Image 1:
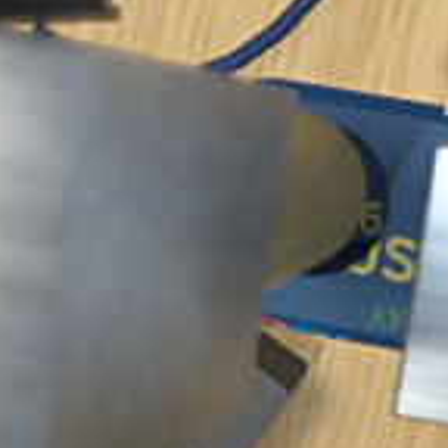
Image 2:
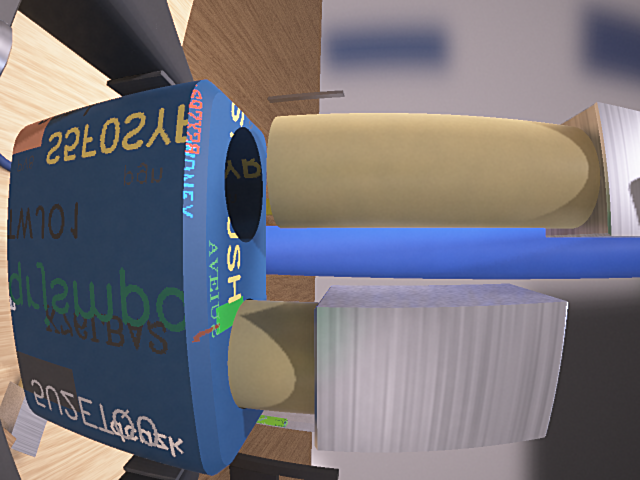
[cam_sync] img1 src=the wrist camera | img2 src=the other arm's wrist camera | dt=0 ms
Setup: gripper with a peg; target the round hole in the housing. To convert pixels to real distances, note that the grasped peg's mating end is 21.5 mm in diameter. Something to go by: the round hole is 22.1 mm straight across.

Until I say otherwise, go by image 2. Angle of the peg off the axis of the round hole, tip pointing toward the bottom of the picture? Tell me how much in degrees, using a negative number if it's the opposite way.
0
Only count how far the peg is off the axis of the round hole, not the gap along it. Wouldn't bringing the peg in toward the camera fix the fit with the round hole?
Yes
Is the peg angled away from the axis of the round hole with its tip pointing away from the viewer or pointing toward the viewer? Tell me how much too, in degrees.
toward, 1°
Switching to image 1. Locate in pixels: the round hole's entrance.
(312, 199)
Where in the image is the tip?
(288, 188)
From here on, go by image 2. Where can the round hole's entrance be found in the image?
(246, 184)
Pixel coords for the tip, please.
(280, 172)
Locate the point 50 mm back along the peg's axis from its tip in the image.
(530, 174)
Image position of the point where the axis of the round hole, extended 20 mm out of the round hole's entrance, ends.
(352, 181)
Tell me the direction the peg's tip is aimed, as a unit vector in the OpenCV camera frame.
[-0.99, 0.00, 0.11]
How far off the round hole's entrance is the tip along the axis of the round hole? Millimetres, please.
6.4 mm
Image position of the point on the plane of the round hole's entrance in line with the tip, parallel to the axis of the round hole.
(249, 173)
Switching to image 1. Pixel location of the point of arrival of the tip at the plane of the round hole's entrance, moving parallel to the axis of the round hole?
(298, 185)
